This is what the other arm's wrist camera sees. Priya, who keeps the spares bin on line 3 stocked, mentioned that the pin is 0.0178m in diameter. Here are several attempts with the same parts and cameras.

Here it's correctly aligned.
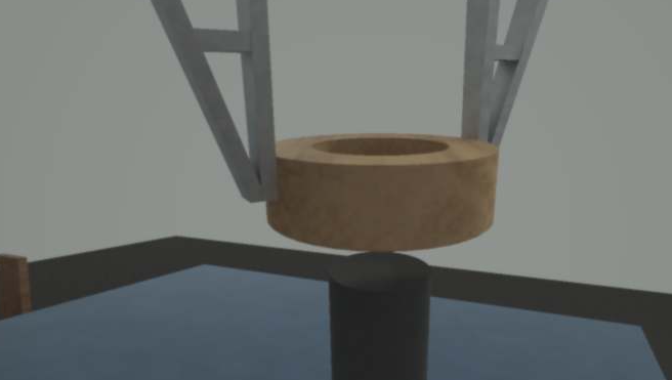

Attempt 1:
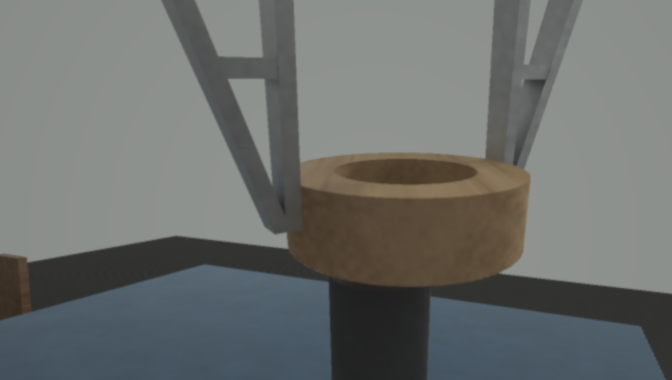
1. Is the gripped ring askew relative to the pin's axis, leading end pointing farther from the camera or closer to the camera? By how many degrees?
0°
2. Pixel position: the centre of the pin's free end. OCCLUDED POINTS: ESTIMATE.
(379, 269)

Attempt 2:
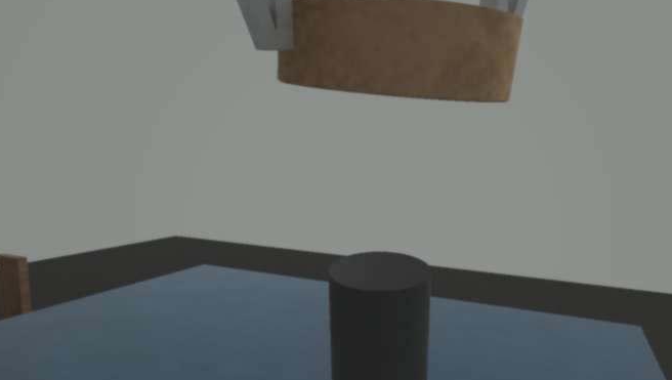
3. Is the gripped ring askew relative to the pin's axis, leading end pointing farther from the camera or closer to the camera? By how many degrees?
farther, 2°
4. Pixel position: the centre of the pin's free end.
(379, 269)

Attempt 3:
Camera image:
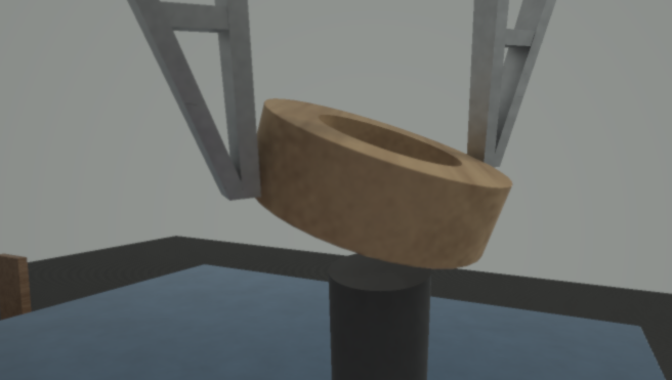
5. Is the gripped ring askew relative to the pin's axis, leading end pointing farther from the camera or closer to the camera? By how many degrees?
farther, 2°
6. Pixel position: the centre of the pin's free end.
(379, 269)

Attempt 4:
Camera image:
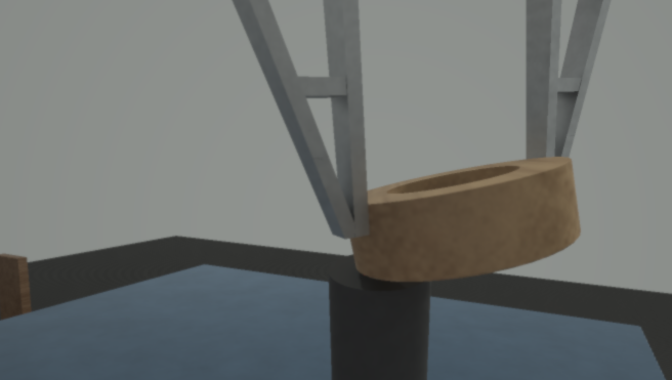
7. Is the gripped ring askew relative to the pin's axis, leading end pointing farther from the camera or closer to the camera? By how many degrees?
closer, 7°
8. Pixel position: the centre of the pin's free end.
(379, 269)

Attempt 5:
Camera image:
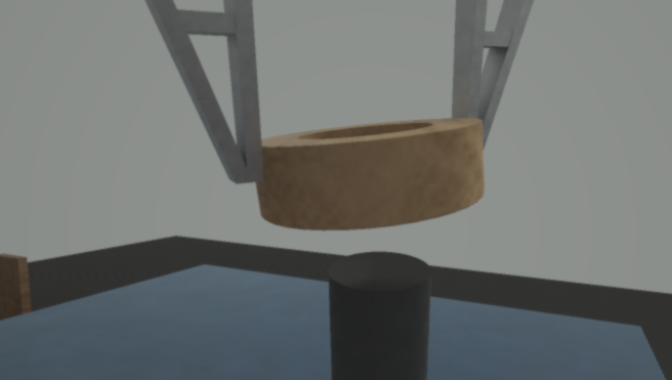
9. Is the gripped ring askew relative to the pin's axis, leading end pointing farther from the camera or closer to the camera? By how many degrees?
closer, 2°
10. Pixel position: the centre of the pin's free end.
(379, 269)

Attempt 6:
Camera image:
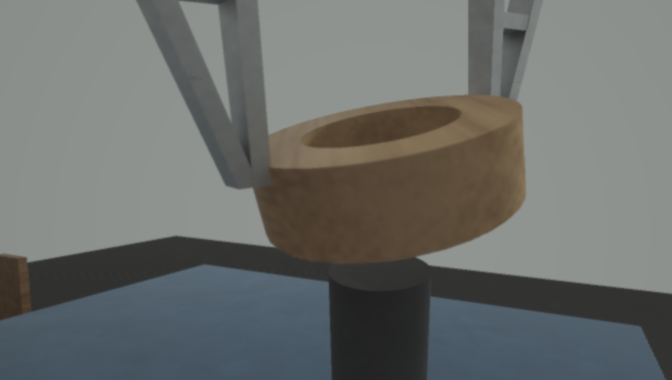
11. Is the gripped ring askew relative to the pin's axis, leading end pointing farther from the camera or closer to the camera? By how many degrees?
farther, 6°
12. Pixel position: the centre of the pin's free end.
(379, 269)
